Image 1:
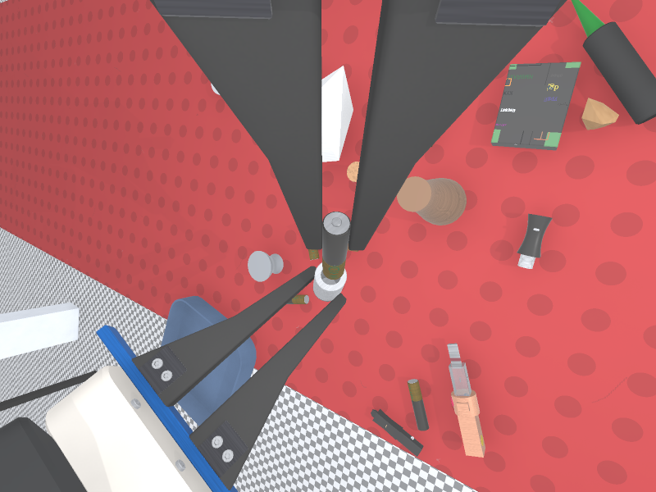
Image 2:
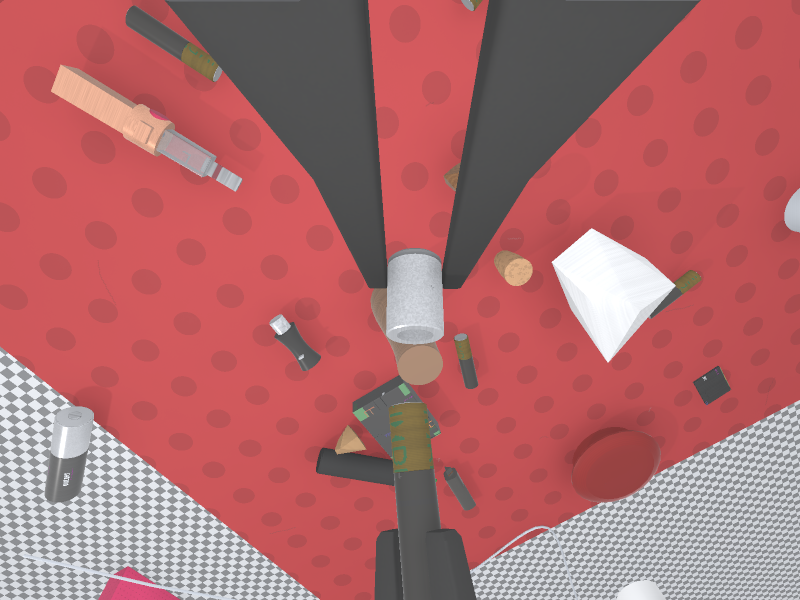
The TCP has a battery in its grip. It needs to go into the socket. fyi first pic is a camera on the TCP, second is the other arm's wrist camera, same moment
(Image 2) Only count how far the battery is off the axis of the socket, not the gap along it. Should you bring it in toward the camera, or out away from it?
Out away from it
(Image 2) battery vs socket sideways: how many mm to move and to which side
2.3 mm, right
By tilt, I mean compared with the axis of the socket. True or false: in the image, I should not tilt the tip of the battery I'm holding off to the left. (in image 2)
True
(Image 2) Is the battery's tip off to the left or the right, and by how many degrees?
The left, 6°
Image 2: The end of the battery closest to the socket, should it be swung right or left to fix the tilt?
It should be swung right.
